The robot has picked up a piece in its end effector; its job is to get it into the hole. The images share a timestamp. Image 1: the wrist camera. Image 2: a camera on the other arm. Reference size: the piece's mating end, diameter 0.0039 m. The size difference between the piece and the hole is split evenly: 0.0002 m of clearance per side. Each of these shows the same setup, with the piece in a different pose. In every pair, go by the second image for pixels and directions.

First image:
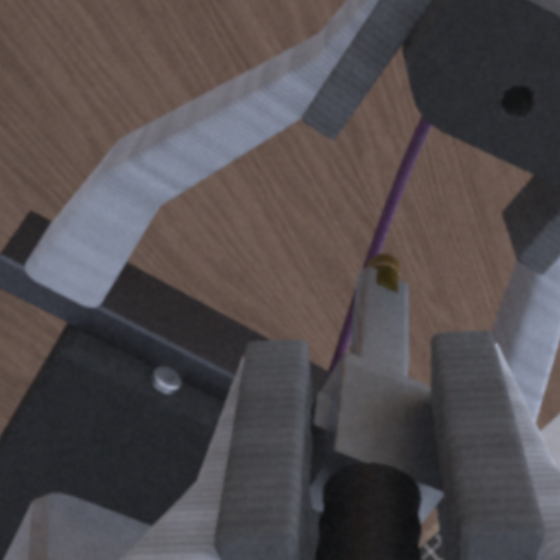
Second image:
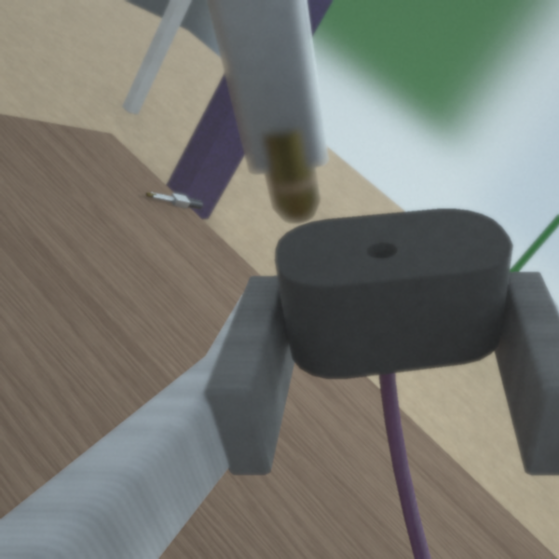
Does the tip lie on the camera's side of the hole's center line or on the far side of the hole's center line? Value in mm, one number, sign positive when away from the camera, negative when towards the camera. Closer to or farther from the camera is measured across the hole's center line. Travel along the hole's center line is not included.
-20.8
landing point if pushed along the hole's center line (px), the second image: (317, 358)
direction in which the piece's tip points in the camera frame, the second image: [0.08, 0.79, 0.61]

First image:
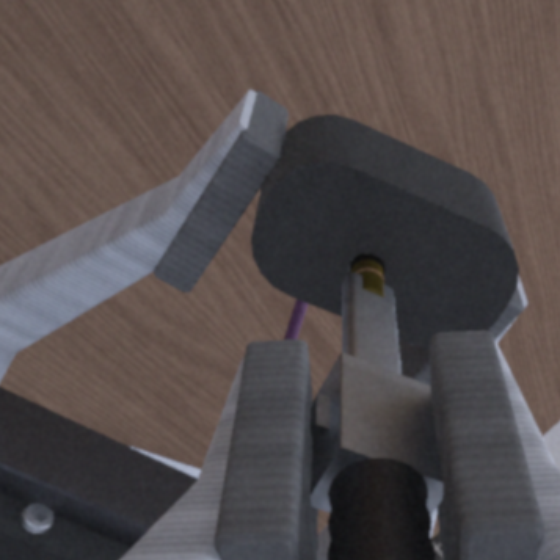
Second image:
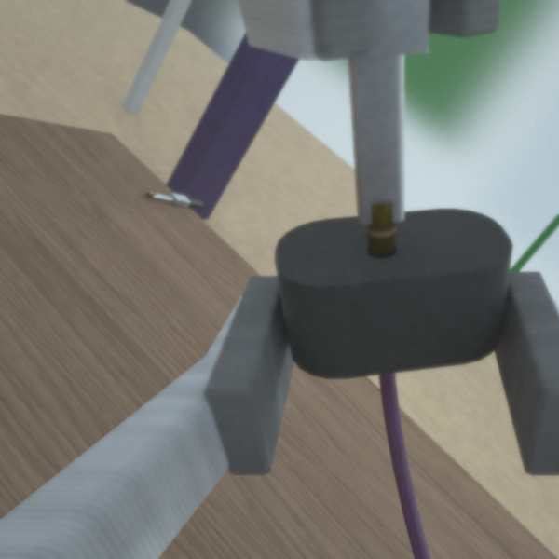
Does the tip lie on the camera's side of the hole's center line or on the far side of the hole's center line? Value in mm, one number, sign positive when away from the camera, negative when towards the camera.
0.0
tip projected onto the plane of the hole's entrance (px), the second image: (381, 249)
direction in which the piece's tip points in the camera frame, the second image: [0.04, 0.83, 0.56]

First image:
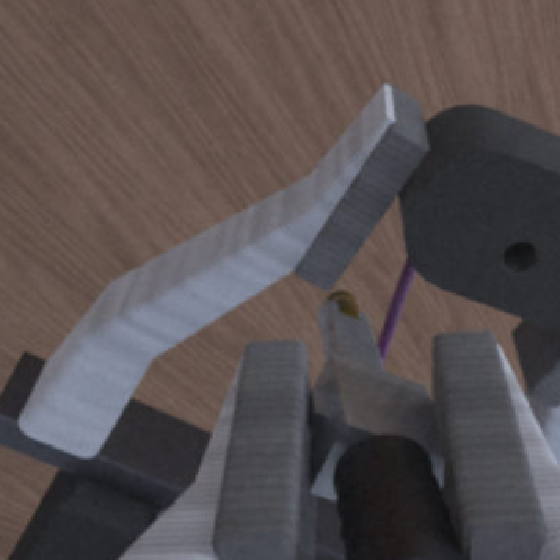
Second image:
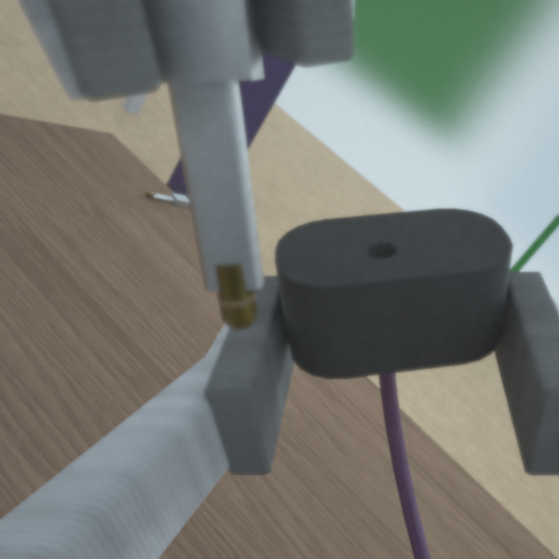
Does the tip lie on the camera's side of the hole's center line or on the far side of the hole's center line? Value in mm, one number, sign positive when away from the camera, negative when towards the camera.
-13.2
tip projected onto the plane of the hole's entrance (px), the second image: (241, 326)
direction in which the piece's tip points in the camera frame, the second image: [0.03, 0.92, 0.39]

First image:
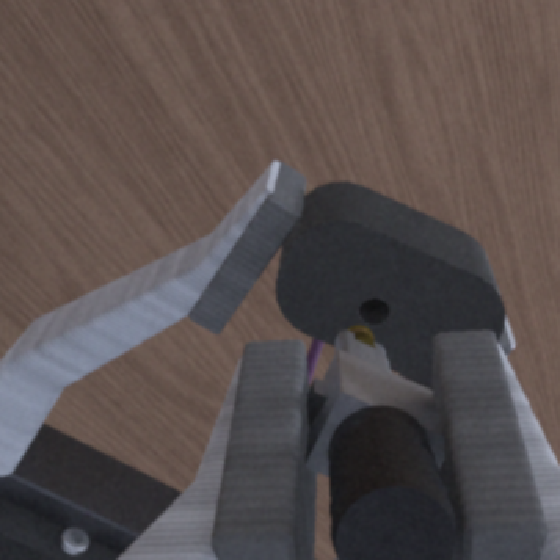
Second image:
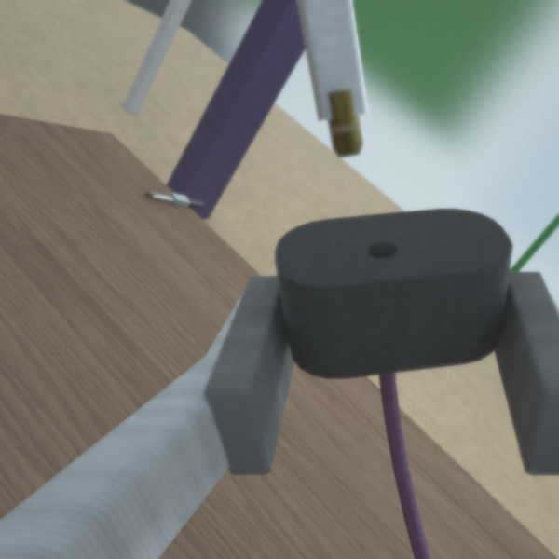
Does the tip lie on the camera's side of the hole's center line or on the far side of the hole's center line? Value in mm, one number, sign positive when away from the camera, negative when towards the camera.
1.4
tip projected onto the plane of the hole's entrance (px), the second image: (355, 246)
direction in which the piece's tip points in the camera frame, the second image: [0.15, 0.93, 0.34]
